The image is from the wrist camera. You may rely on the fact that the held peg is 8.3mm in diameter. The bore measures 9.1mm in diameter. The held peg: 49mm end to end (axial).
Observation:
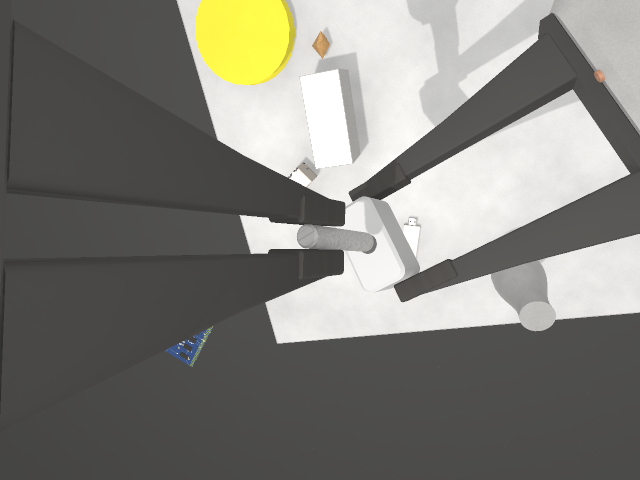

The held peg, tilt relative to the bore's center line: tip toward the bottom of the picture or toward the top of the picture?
down
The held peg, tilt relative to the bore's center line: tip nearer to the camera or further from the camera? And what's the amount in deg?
0°
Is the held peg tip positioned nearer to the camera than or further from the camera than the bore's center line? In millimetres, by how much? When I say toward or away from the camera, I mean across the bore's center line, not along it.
nearer, 3 mm
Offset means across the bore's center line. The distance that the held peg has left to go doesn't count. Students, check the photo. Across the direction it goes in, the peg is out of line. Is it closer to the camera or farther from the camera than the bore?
Closer
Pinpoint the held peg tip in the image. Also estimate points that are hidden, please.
(365, 242)
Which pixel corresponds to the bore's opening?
(367, 243)
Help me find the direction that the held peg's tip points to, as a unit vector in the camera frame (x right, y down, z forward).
[0.50, 0.06, 0.87]
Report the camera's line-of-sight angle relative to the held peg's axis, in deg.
24°
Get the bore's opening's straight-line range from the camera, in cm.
20.0 cm
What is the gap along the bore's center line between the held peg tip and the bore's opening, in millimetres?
10 mm
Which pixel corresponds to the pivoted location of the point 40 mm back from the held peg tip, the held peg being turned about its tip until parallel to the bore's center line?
(319, 241)
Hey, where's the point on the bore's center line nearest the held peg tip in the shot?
(357, 243)
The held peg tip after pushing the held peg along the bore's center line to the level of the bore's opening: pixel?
(374, 242)
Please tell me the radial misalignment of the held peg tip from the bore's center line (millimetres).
4 mm
